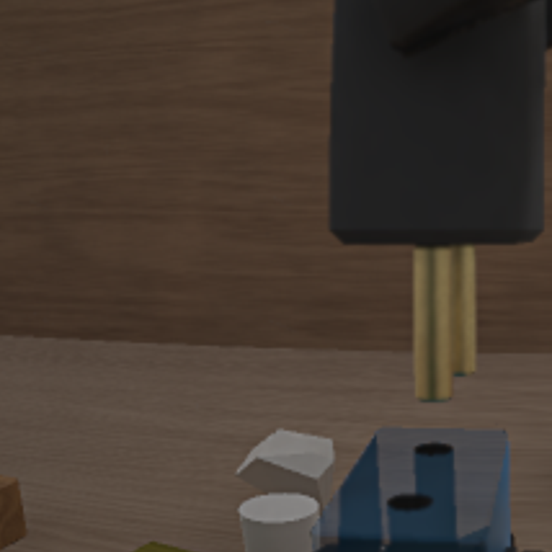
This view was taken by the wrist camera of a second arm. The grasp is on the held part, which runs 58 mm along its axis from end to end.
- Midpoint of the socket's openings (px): (422, 473)
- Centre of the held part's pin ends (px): (448, 386)
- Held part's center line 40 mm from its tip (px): (448, 68)
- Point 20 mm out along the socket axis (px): (417, 319)
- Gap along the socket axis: 10.9 mm
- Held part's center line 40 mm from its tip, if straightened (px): (444, 64)
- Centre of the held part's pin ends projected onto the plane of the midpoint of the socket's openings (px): (450, 467)
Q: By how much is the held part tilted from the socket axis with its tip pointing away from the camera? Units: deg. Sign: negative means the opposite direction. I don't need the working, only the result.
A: -5
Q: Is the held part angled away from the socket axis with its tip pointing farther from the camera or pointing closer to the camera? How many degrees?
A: Closer, 5°
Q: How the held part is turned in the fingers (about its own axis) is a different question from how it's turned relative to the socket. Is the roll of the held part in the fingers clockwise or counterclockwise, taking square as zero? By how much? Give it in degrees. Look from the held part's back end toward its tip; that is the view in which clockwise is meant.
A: Clockwise, 2°
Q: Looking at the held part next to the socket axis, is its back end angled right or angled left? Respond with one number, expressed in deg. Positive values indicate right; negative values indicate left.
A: 1
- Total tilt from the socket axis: 5°
